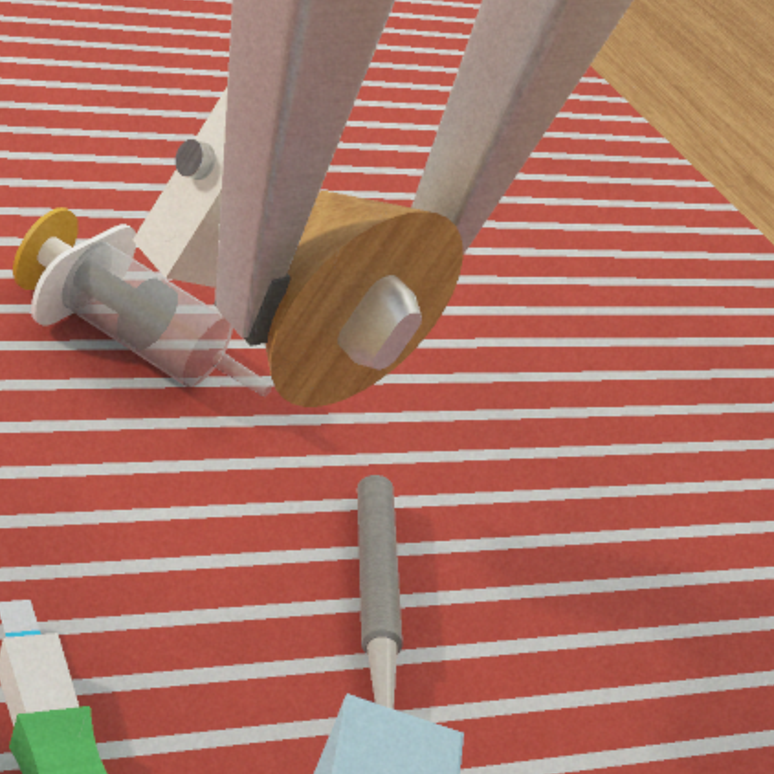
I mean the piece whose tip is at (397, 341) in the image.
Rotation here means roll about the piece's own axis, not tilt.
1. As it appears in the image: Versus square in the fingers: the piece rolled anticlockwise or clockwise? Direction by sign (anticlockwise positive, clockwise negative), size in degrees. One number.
-20.0
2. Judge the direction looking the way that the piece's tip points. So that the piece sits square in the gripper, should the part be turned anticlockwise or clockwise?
clockwise
